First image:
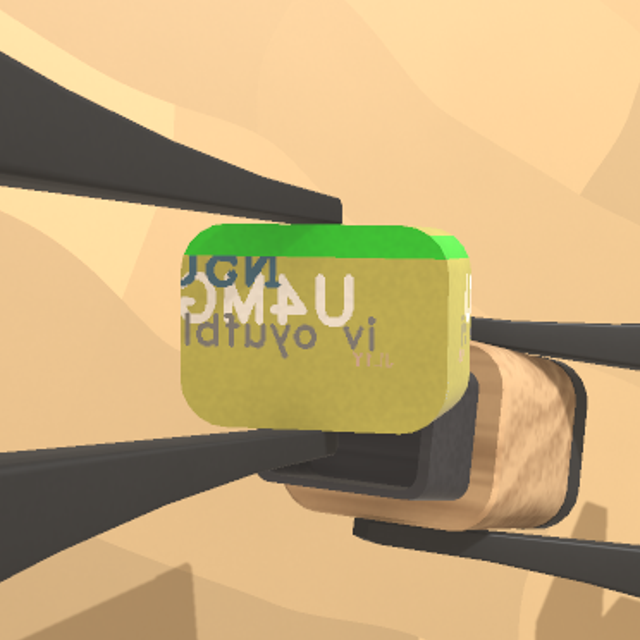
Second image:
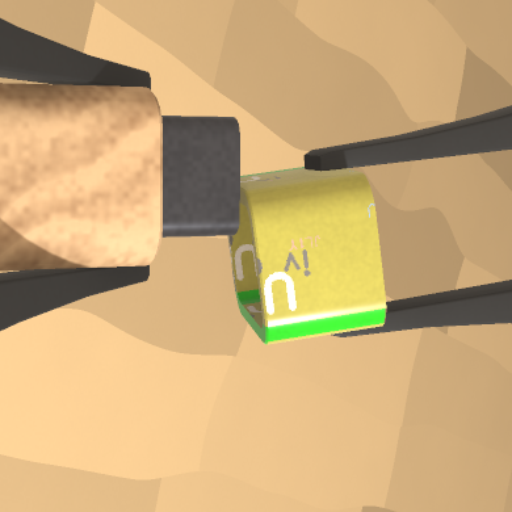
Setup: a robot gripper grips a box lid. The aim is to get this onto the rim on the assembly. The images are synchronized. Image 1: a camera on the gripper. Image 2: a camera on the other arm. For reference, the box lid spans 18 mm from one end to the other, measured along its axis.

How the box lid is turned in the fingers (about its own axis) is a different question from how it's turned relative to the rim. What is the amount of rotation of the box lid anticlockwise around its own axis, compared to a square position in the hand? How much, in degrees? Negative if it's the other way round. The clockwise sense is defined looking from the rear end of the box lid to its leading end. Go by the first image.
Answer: 0

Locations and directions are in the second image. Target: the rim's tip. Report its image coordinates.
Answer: [206, 175]

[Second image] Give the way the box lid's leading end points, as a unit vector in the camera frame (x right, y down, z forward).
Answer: [-0.98, 0.14, -0.11]

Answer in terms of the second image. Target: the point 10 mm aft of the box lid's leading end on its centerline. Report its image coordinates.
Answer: [306, 247]

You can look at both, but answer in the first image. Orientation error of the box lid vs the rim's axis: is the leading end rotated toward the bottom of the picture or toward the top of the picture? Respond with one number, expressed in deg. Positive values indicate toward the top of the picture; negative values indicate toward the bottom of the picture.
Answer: 7

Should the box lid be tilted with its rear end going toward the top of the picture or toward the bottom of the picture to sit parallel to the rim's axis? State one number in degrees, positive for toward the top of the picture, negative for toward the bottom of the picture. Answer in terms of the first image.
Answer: 7

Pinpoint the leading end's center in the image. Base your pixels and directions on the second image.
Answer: [242, 257]

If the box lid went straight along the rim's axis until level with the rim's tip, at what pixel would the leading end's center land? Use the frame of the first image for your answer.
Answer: [366, 324]

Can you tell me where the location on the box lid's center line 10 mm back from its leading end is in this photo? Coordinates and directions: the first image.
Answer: [327, 324]

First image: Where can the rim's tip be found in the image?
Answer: [343, 422]

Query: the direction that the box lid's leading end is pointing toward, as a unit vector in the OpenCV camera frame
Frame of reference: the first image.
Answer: [0.19, -0.06, 0.98]

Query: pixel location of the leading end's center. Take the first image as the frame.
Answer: [347, 319]

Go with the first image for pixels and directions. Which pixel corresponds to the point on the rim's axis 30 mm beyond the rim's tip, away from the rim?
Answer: [211, 408]

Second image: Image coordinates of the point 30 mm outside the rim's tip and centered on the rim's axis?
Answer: [377, 174]

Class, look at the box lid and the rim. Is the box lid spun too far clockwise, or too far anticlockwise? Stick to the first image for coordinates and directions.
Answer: anticlockwise

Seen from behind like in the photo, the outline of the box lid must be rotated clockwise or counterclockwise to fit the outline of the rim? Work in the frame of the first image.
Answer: clockwise

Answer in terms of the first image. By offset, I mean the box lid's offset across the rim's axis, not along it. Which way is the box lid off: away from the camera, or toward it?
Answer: toward

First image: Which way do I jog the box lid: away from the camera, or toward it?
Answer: away

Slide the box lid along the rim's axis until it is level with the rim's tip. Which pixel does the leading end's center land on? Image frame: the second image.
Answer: [211, 258]

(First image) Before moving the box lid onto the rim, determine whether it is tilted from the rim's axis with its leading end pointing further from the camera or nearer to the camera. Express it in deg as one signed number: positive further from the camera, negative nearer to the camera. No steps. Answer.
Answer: 16

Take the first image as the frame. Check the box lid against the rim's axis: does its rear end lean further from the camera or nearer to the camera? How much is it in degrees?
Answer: 16° nearer

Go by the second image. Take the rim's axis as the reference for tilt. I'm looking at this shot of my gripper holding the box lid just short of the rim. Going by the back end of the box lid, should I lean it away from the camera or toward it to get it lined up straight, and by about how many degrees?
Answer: Away from the camera, 16°
